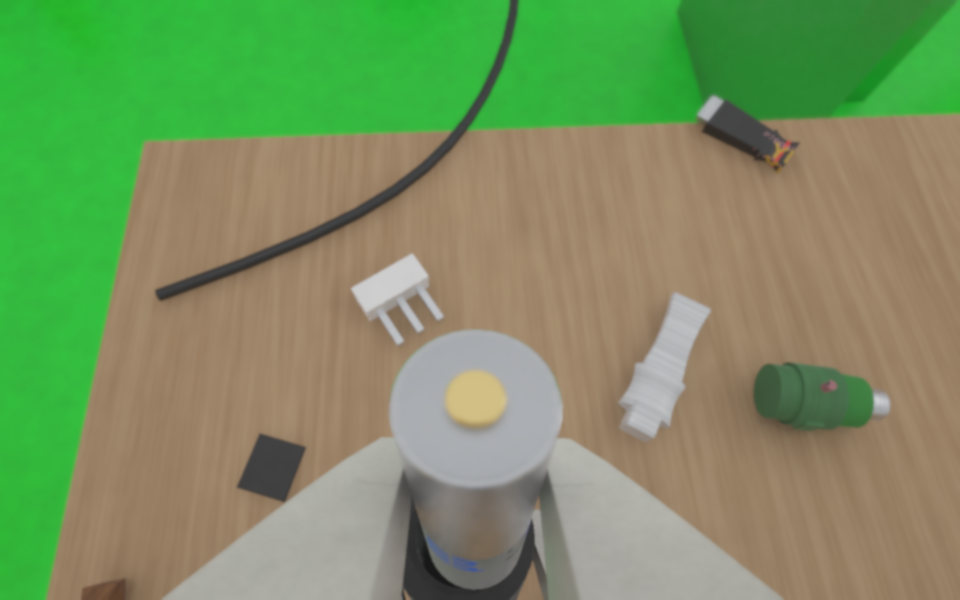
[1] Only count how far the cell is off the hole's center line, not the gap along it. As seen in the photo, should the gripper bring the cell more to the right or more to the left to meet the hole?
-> It should bring it more to the left.
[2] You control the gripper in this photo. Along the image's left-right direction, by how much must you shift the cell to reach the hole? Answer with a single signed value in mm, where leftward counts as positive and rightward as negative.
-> +3.1 mm
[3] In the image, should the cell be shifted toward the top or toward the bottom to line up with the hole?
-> Toward the top
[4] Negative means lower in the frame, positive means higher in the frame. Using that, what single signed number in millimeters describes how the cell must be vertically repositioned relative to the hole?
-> +2.1 mm
